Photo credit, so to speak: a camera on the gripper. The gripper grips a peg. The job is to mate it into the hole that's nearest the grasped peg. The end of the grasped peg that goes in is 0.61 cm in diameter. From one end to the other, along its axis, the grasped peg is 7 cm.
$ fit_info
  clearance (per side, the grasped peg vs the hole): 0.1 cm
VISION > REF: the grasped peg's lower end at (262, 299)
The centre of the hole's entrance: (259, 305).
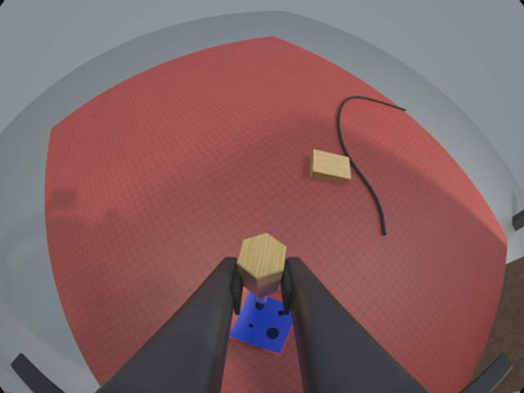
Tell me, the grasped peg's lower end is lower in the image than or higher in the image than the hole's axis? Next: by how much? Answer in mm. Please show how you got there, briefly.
Leading end at (262, 299), hole at (259, 305)
Gap along the axis ≈ 48.3 mm
Pushed straight in, it lands at (258, 298)
Its miss has a component of 6.5 px up in the image
Scale that way ≈ 1.11 px/mm
Offset = 6.5 / 1.11 = 5.9 mm
So: 5.9 mm higher

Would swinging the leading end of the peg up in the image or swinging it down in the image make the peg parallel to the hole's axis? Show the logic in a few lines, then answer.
Leading end at (262, 299)
50 mm back along its center line: (262, 274)
If it were straight, that would be at (270, 300)
The difference has a component of 25.8 px up in the image
At about 2.41 px/mm, that's 25.8 / 2.41 = 10.7 mm
Its rear end leans asin(10.7 / 50) = 12° that way, so its leading end points down in the image
So: up

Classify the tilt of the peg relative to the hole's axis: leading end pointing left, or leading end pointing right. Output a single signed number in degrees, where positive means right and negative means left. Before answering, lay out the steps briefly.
Leading end at (262, 299)
50 mm back along its center line: (262, 274)
If it were straight, that would be at (270, 300)
The difference has a component of 8.4 px left
At about 2.48 px/mm, that's 8.4 / 2.48 = 3.4 mm
Its rear end leans asin(3.4 / 50) = 4° that way, so its leading end points right
So: +4
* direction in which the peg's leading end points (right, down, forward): [0.00, 0.66, 0.75]
